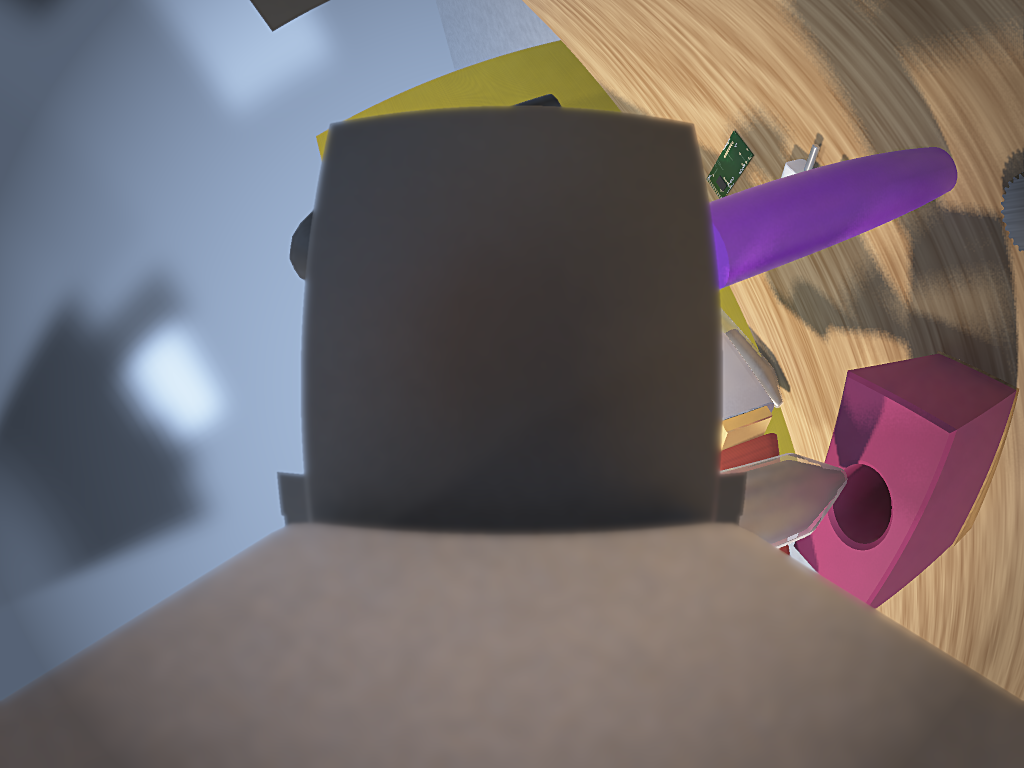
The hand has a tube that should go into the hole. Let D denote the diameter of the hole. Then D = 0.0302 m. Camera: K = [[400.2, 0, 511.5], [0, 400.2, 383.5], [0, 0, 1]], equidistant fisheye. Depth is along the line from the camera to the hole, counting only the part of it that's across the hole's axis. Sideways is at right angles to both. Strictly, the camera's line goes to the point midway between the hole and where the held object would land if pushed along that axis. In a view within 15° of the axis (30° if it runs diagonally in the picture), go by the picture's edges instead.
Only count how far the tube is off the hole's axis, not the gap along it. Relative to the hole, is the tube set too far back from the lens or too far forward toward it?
Too far back from the lens, 1.4 mm.
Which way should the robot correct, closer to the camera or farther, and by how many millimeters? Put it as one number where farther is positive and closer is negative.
-1.4 mm
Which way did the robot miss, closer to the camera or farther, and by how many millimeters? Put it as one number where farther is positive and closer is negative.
+1.4 mm
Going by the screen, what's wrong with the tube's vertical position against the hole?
It's high
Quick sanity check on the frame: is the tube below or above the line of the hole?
Above
